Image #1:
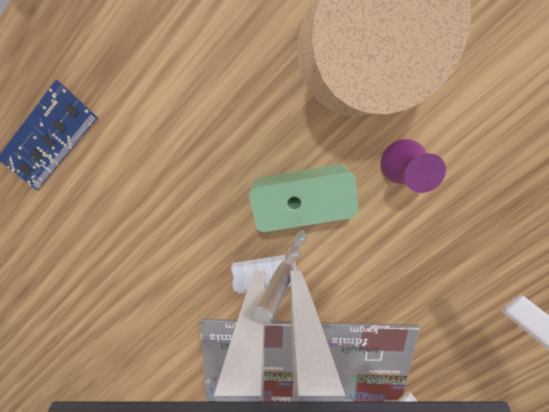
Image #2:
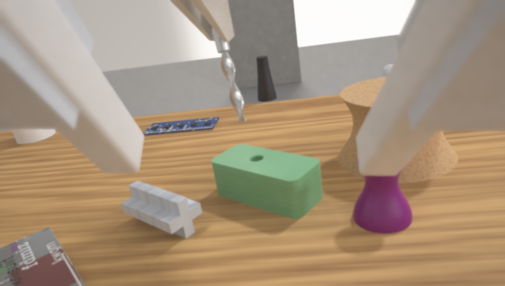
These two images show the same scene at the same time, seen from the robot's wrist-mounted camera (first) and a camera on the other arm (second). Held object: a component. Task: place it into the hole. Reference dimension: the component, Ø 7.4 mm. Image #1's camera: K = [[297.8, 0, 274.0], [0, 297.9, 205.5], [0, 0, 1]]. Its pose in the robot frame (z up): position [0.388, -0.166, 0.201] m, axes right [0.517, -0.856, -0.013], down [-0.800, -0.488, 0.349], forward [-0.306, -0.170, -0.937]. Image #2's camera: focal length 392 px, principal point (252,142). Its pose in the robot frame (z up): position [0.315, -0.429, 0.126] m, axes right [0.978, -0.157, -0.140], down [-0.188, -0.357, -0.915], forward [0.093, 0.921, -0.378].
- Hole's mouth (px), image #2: (256,158)
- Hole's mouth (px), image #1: (294,203)
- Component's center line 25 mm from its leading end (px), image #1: (293,254)
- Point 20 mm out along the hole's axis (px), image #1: (295,215)
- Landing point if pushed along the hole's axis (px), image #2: (249,164)

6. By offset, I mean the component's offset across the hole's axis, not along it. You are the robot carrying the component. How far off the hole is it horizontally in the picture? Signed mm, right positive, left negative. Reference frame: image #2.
-4.8 mm

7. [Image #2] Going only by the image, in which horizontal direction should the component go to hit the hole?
Rightward
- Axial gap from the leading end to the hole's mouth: 27.8 mm
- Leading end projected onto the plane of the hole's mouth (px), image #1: (299,216)

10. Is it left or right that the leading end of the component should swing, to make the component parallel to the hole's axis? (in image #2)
Left

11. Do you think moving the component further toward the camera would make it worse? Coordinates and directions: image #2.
Yes
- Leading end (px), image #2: (242,121)
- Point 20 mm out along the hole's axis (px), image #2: (251,128)
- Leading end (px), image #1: (303,235)
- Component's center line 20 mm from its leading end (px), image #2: (233,87)

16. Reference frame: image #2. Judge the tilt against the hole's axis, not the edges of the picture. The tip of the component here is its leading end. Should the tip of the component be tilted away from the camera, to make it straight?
Yes

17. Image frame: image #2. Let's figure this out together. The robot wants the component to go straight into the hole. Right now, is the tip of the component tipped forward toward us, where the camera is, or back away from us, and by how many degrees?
Forward toward us, 15 degrees.

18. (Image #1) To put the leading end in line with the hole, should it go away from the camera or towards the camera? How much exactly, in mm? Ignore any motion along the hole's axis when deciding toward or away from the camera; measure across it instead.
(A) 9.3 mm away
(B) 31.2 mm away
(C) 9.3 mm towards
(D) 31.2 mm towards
C

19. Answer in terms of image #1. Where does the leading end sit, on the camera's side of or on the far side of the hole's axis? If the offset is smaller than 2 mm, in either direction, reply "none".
Far side
